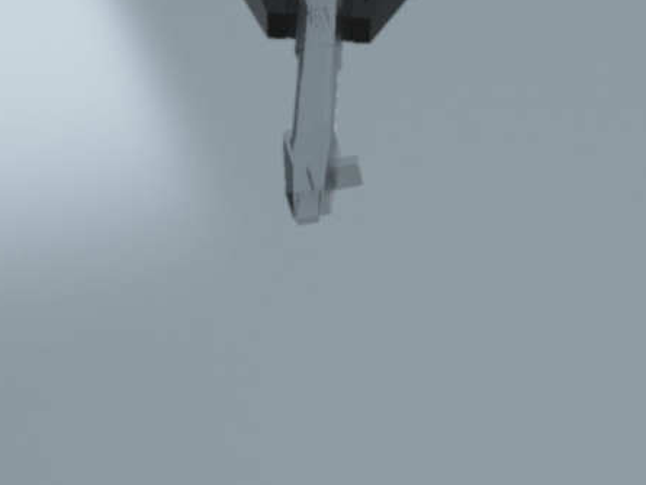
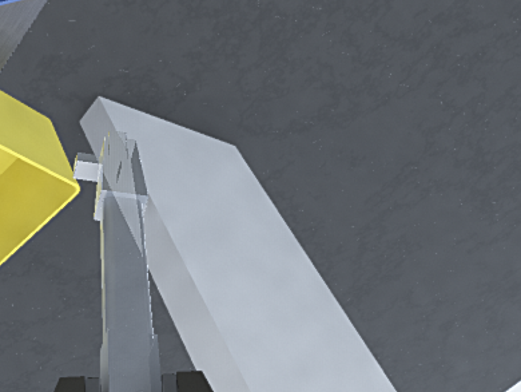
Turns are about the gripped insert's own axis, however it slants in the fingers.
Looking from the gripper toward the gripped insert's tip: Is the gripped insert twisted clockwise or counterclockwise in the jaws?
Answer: Clockwise

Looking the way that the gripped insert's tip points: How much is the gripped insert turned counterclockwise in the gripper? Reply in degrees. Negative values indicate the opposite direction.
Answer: -14

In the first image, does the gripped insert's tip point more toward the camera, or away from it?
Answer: Toward

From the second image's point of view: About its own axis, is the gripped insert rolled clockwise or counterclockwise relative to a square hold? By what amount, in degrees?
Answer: 14 degrees clockwise

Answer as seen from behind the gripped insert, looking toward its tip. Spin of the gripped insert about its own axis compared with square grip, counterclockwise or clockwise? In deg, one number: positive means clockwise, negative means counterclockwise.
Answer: 14
